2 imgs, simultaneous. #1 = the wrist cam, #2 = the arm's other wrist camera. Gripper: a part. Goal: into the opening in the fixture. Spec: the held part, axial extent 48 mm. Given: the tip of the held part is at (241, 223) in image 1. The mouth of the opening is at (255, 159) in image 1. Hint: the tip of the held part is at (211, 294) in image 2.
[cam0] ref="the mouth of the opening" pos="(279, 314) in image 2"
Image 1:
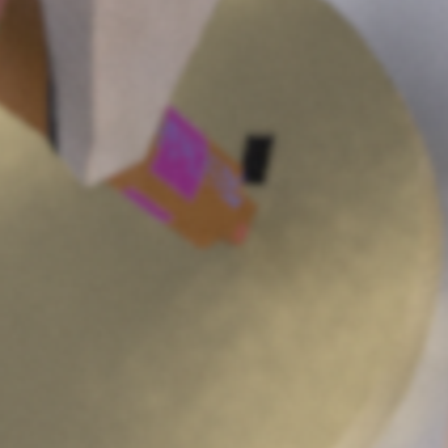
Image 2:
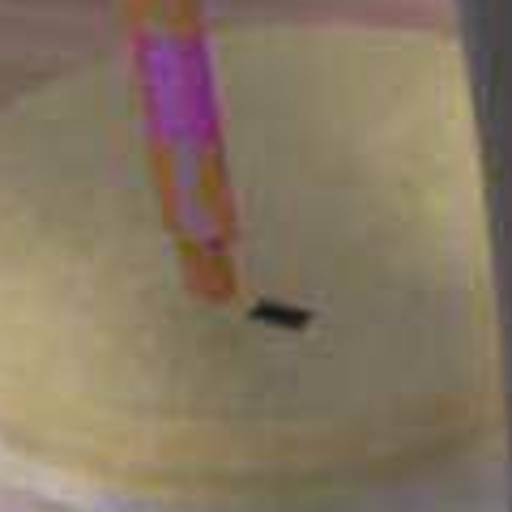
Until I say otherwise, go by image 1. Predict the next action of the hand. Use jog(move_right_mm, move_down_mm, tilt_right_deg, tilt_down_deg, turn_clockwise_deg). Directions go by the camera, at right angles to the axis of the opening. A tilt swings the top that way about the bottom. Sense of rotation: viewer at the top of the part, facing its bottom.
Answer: jog(1.4, -5.4, 2, -4, -14)
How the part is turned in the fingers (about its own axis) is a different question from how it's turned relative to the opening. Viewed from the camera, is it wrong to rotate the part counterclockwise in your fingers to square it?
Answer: Yes
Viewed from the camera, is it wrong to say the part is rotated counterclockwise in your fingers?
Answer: No
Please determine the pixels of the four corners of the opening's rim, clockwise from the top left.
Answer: (247, 134), (273, 135), (264, 184), (237, 183)
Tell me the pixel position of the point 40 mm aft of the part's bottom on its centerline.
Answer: (29, 58)
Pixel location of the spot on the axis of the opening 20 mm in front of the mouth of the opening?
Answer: (172, 58)
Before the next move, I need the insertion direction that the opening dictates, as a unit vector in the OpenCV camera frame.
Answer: [0.45, 0.22, 0.86]
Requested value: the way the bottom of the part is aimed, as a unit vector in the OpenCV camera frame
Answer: [0.48, 0.14, 0.86]
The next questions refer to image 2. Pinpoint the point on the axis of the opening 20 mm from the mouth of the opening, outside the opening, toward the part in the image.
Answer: (256, 68)
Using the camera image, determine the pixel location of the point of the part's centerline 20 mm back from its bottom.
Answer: (166, 46)
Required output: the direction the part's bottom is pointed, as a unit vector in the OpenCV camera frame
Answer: [0.21, 0.85, 0.48]
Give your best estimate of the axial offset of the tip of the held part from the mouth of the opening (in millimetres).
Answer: 0 mm
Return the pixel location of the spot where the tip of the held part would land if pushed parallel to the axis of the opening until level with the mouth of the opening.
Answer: (212, 297)
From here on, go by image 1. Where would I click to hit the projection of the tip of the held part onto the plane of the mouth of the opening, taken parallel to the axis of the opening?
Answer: (242, 224)
